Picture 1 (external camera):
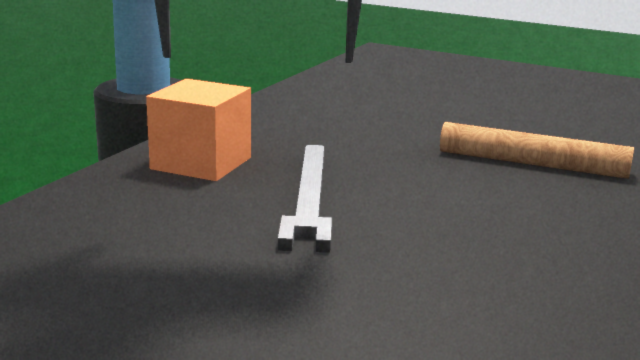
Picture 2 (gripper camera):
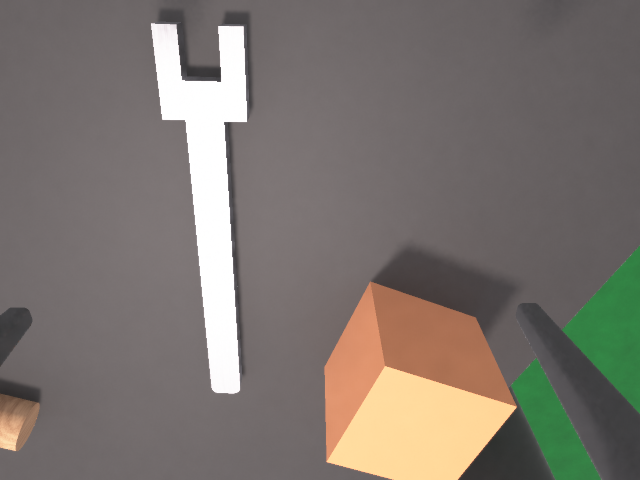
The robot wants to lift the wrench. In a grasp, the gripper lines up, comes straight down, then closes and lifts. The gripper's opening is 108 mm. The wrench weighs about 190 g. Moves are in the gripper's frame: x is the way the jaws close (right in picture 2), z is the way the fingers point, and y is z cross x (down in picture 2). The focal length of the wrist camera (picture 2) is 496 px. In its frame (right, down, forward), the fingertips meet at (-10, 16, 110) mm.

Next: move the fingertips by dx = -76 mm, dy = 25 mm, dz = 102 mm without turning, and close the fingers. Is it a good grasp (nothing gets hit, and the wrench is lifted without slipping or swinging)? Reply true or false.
true

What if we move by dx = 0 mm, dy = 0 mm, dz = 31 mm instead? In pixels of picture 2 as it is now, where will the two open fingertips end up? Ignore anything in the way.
(87, 247) and (477, 244)

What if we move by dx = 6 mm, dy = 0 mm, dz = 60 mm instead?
(140, 204) and (468, 201)

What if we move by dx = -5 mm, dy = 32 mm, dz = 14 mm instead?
(71, 379) and (460, 376)

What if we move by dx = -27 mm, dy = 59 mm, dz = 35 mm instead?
(53, 394) and (370, 391)

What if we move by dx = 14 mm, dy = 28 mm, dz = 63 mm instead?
(180, 271) and (479, 268)
